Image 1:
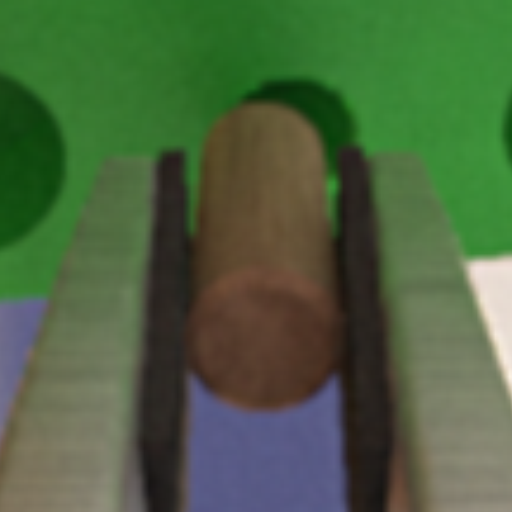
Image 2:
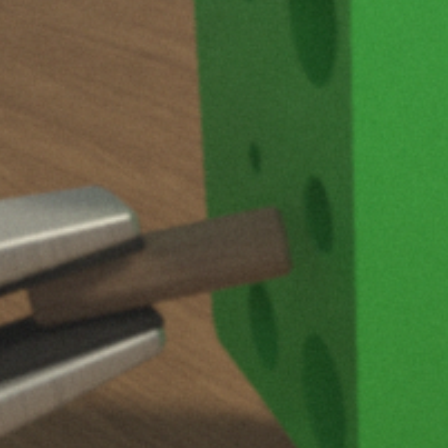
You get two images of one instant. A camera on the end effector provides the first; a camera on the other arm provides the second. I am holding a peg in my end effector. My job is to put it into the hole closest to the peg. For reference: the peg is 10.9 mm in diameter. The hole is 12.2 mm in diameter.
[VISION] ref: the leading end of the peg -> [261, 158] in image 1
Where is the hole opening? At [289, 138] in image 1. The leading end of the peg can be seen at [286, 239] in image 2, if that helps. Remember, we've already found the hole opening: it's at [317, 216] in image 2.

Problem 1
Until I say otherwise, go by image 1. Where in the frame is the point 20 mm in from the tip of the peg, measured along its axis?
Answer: [262, 240]
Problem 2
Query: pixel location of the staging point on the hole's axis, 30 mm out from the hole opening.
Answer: [353, 330]
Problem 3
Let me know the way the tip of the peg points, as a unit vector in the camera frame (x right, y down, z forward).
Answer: [-0.02, -0.39, 0.92]
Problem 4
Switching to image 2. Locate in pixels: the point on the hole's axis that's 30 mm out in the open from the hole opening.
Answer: [124, 245]
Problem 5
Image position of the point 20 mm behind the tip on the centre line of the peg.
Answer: [157, 266]
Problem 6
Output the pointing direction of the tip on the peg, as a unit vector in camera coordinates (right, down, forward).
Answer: [0.98, -0.21, 0.06]
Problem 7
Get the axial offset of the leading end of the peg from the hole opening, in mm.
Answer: 4.8 mm
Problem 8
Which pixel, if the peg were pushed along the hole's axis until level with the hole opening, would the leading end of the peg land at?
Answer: [316, 234]
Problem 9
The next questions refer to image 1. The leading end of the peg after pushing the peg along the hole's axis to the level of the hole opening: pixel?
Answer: [253, 132]
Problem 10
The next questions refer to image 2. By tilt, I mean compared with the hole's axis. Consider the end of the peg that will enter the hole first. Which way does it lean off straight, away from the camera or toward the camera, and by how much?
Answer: Toward the camera, 14°
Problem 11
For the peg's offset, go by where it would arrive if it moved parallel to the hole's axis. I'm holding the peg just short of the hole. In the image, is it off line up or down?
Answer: down
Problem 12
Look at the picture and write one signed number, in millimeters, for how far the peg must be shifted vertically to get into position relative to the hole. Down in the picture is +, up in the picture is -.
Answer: -2.8 mm
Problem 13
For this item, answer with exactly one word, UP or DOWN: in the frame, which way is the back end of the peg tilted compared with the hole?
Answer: DOWN
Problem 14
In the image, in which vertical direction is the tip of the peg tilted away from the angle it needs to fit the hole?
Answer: Up
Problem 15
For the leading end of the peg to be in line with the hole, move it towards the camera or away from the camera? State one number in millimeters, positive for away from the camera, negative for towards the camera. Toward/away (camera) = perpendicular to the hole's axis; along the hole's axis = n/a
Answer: -2.1
